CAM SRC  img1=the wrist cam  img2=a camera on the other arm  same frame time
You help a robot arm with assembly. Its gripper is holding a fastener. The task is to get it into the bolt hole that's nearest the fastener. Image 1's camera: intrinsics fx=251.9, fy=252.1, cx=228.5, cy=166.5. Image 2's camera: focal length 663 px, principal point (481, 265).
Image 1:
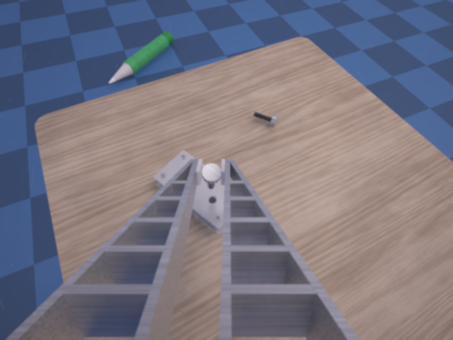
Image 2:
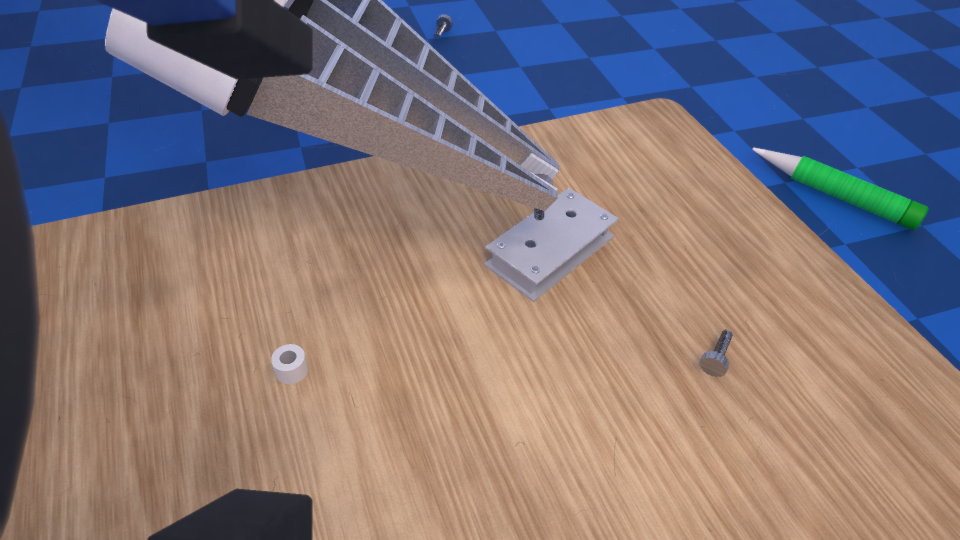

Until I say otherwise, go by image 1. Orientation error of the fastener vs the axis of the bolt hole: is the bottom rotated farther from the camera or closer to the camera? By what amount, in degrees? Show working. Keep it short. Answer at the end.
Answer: If it were straight, the fastener would be seen about 28° from end-on
It's seen about 22° from end-on
Its tail end leans 28 - 22 = 6° closer to the camera, so its bottom points farther from the camera
Answer: Farther, 6°
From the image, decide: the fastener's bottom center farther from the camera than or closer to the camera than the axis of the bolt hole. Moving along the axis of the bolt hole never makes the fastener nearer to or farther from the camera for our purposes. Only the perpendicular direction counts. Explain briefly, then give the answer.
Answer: Image 1: bottom at (210, 186), bolt hole at (212, 199)
Image 2: bottom at (539, 217), bolt hole at (530, 242)
Let g be the gap along the axis, d the offset away from image 1's camera, and s the offset to the right in image 1
s ≈ -0.5 mm
In image 1 it looks 9.2 mm out along the axis: 0.42 g + 0.91 d = 9.2
In image 2 it looks 12.6 mm out along the axis: 0.71 g + 0.09 d - 0.69 s = 12.6
Solving: g = 17.0 mm, d = 2.3 mm
Answer: Farther
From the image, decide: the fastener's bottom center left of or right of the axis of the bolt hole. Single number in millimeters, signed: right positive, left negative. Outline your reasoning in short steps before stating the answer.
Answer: Bottom at (210, 186), bolt hole at (212, 199)
Gap along the axis ≈ 16.9 mm
Pushed straight in, it lands at (211, 196)
Its miss has a component of 0.7 px left
Scale that way ≈ 1.37 px/mm
Offset = 0.7 / 1.37 = 0.5 mm
Answer: -0.5
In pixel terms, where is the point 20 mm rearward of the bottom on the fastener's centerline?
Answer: (211, 173)
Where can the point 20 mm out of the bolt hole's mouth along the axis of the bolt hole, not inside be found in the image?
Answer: (211, 187)
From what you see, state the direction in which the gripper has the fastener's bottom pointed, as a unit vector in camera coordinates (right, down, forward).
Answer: [-0.09, 0.44, 0.89]
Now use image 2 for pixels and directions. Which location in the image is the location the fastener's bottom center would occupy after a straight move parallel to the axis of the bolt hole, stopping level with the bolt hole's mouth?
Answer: (535, 242)
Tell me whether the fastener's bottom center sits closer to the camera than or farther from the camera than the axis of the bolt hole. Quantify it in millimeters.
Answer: Farther, 0.8 mm
